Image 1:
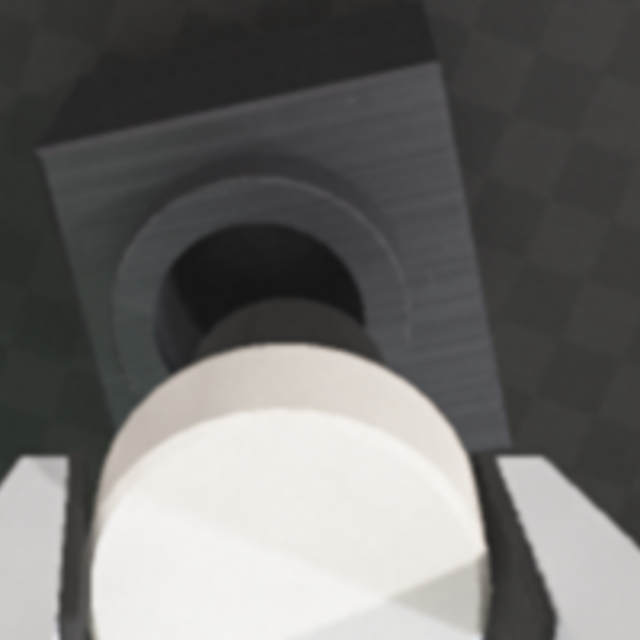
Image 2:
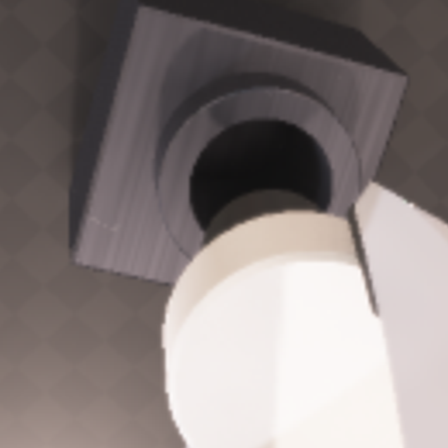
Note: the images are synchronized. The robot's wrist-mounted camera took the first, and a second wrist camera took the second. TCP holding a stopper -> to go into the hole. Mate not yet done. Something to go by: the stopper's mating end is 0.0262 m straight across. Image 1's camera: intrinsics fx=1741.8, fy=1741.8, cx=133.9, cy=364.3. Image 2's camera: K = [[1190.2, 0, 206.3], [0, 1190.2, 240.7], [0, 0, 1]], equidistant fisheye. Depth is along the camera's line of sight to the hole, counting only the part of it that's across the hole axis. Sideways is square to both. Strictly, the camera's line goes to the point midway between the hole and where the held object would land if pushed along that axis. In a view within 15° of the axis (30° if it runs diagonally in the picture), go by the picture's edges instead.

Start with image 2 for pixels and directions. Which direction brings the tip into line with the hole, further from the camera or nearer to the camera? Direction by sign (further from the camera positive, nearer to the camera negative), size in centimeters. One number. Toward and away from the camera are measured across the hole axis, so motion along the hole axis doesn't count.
-0.26
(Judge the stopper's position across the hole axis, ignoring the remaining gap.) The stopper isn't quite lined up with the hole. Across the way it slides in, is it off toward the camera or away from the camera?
away
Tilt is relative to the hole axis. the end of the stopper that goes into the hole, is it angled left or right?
right
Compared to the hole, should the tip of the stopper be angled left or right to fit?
Left.
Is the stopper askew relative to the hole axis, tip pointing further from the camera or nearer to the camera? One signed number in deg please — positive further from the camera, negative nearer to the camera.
1
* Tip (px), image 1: x=288, y=392
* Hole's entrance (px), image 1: x=258, y=323
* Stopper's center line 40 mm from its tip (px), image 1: x=284, y=576
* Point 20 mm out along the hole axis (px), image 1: x=251, y=384
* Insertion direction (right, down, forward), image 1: [0.10, -0.37, 0.92]
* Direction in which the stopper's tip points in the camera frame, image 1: [0.09, -0.41, 0.91]
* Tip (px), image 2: x=269, y=255
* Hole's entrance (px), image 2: x=261, y=188
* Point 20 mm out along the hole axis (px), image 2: x=279, y=229
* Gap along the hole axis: 2.22 cm
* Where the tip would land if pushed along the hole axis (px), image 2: x=250, y=207
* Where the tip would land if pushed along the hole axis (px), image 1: x=292, y=324
